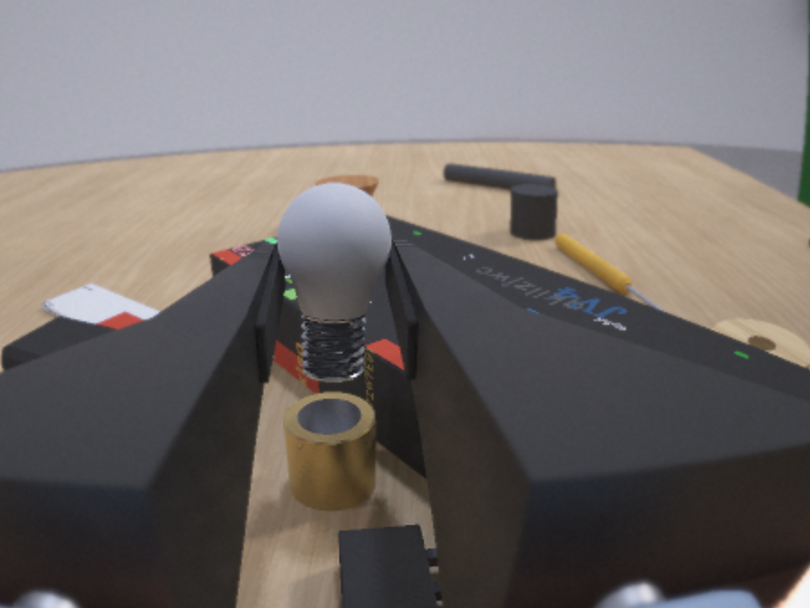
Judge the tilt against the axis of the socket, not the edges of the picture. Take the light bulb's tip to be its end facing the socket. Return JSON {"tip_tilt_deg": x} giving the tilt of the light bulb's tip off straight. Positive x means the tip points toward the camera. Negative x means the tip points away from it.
{"tip_tilt_deg": 8}

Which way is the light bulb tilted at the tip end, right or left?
Left

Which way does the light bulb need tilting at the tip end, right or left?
Right

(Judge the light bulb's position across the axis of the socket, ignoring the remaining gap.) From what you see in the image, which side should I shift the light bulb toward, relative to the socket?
The left

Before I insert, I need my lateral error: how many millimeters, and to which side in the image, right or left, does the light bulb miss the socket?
1.3 mm, right

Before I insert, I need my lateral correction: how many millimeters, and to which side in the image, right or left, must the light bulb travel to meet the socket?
1.3 mm, left

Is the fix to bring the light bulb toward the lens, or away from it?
Away from the lens, 3.5 mm.

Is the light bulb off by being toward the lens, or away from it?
Toward the lens, 3.5 mm.

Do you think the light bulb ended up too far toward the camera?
Yes
